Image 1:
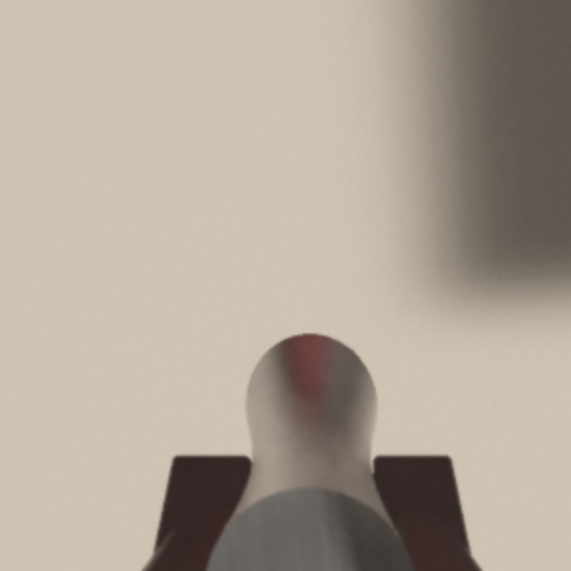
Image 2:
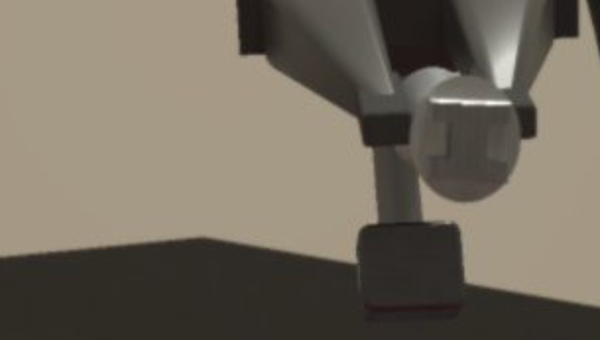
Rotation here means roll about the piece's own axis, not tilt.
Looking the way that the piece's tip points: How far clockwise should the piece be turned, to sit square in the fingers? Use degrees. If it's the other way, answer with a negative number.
5
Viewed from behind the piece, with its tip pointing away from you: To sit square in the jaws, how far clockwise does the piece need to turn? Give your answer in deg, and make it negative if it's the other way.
5
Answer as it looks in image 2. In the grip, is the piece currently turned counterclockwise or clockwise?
clockwise
